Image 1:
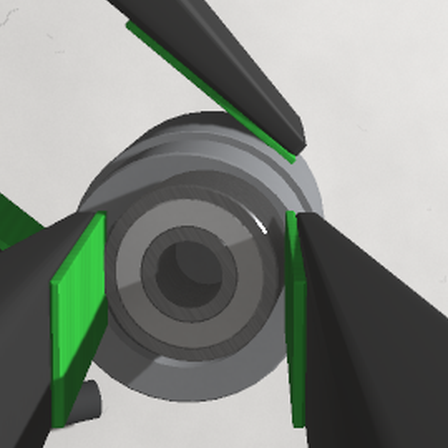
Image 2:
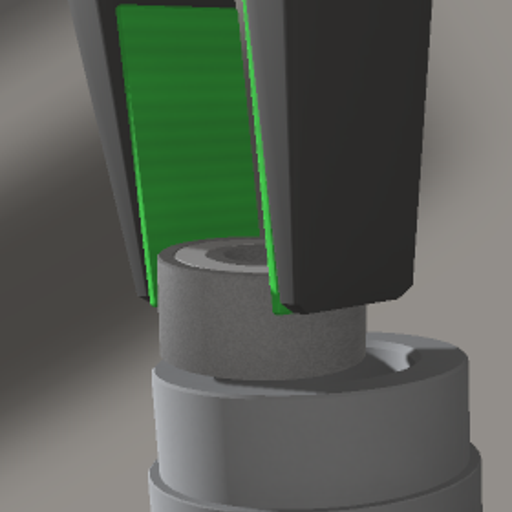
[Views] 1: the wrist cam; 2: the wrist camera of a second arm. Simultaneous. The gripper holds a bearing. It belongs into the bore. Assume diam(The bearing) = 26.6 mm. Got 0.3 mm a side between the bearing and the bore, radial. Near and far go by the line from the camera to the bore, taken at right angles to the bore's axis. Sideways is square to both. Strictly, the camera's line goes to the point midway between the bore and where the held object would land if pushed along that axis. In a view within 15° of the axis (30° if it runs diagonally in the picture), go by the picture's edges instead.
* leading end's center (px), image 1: (206, 252)
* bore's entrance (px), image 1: (184, 279)
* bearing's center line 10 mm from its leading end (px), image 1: (192, 269)
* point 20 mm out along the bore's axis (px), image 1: (166, 319)
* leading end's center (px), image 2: (263, 350)
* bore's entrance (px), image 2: (310, 359)
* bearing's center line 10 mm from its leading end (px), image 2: (263, 274)
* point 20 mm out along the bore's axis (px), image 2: (303, 204)
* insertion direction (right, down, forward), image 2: [0.03, 0.97, 0.25]
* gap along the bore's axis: 1.4 mm
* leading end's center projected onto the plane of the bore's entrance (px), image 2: (264, 361)
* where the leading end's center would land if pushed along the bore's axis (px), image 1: (207, 250)
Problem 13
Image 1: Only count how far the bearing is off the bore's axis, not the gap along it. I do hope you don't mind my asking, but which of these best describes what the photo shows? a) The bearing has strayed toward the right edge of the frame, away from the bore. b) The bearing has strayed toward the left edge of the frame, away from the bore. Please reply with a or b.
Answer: a
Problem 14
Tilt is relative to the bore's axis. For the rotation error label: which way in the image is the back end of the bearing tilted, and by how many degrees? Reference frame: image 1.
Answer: Left, 5°
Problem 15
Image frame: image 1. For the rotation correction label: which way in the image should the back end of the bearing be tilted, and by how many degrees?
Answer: Right, 5°
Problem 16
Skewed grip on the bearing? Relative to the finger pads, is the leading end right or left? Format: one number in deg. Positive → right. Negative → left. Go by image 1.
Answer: +9
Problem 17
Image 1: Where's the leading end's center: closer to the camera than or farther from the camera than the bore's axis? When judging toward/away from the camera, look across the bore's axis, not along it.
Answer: closer
